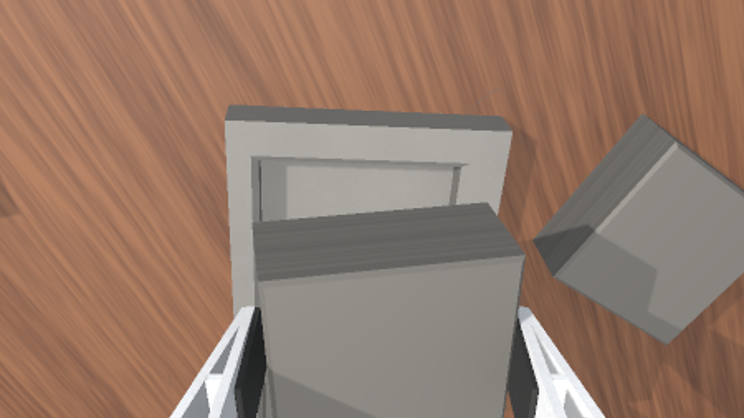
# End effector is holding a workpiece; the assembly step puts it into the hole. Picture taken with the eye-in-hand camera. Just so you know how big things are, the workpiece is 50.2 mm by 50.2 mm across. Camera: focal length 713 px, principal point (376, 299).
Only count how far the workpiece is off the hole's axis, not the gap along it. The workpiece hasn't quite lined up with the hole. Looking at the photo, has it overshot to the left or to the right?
It has overshot to the right.

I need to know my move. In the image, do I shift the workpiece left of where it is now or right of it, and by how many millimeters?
Left of it, 2.4 mm

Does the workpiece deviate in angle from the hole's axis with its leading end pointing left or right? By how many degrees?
left, 6°

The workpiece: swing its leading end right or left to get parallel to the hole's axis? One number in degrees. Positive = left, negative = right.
-6

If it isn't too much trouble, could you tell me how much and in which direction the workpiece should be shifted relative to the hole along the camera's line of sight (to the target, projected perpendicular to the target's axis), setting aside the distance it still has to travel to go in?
15.6 mm away from the camera

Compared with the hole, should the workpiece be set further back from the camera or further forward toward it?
Further back

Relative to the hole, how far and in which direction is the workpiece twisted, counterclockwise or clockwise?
It's twisted 4° counterclockwise.

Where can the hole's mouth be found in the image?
(356, 255)

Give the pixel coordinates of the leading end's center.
(372, 308)

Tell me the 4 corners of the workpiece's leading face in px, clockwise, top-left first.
(256, 224), (481, 204), (465, 376), (275, 400)

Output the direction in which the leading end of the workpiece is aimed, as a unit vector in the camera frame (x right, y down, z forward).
[-0.19, -0.54, 0.82]

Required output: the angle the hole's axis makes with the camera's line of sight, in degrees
30°

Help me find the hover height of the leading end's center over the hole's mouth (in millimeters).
52.0 mm

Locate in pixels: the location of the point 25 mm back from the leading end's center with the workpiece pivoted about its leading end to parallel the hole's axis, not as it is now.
(381, 377)

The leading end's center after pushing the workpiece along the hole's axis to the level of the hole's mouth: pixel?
(358, 208)

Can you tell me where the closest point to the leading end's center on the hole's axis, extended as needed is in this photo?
(369, 362)
